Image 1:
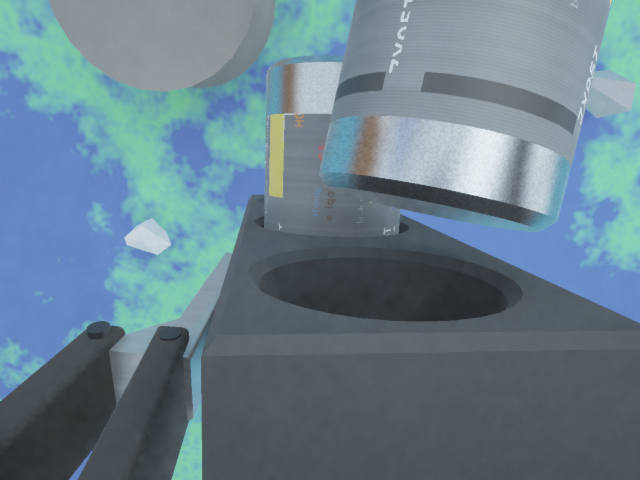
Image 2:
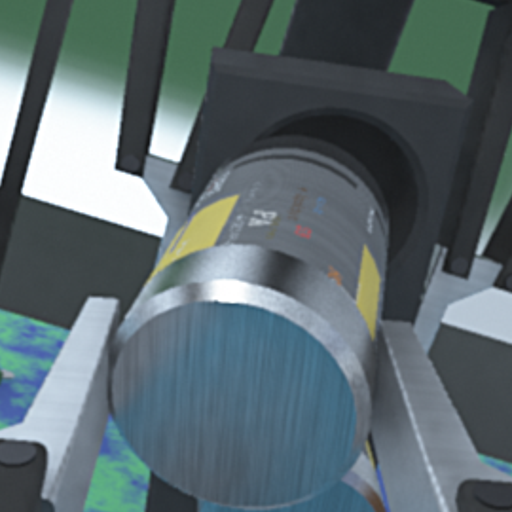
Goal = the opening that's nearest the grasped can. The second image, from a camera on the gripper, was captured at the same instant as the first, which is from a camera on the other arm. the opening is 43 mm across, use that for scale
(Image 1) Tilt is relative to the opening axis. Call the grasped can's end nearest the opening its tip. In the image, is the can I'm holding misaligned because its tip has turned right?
No
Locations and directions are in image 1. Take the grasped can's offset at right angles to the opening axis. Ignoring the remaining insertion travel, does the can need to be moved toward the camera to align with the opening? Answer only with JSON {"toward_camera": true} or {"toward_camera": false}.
{"toward_camera": true}
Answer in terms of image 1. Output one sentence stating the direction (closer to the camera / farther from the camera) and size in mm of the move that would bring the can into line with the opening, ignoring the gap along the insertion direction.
Move it 3.2 mm closer to the camera.
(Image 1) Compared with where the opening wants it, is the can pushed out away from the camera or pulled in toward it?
Pushed out
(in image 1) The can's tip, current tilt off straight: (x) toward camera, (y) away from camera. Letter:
x
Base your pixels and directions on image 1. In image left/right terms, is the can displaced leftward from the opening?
No
